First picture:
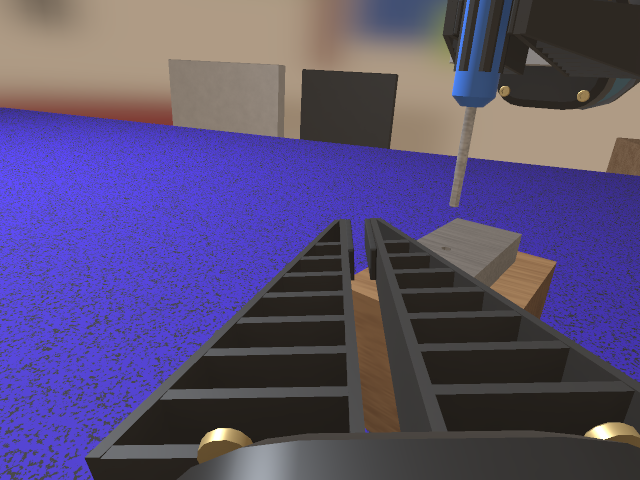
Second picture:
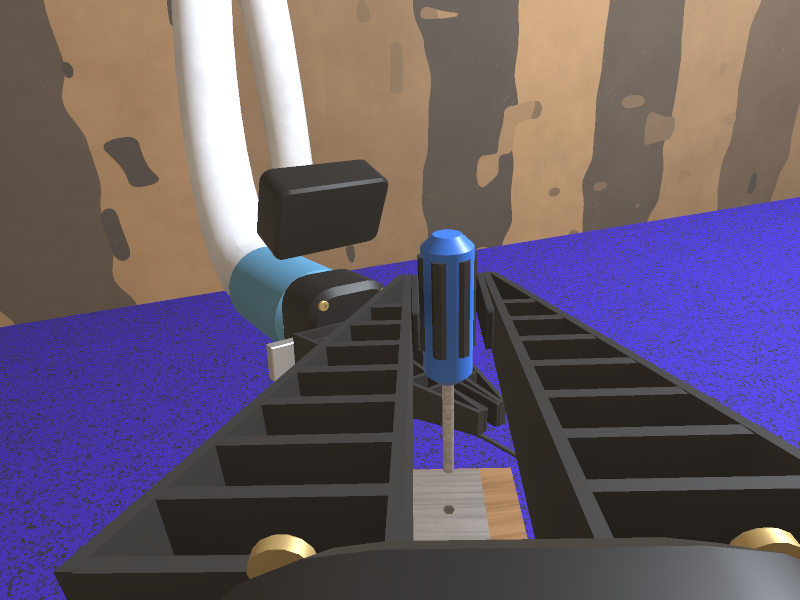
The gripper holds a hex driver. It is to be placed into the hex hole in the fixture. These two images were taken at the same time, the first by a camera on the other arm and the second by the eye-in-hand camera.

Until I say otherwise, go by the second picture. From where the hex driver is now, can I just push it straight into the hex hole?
Yes. It's lined up and straight, so guide it straight in.
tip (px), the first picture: (453, 206)
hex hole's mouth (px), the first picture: (446, 248)
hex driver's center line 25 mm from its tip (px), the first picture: (467, 131)
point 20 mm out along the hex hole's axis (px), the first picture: (456, 194)
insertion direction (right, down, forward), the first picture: [-0.06, 0.93, 0.37]
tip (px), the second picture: (448, 470)
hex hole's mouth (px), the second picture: (448, 509)
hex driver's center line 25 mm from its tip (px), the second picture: (448, 401)
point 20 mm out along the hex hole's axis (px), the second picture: (448, 459)
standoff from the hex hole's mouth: 15.7 mm
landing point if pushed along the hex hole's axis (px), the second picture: (449, 509)
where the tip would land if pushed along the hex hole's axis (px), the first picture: (446, 248)
